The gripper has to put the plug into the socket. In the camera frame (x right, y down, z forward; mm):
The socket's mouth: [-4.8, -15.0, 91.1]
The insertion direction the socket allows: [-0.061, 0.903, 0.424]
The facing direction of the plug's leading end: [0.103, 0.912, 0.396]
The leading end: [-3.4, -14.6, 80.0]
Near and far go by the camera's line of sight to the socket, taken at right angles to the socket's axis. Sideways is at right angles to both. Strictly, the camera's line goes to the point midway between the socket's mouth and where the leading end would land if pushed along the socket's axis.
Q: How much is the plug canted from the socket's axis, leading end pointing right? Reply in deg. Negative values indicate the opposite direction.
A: +9

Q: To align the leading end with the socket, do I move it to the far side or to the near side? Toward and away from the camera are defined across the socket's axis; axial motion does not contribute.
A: Far side

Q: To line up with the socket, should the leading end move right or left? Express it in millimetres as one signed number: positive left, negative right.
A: +0.8

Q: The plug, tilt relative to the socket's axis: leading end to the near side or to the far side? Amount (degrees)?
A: Near side, 2°
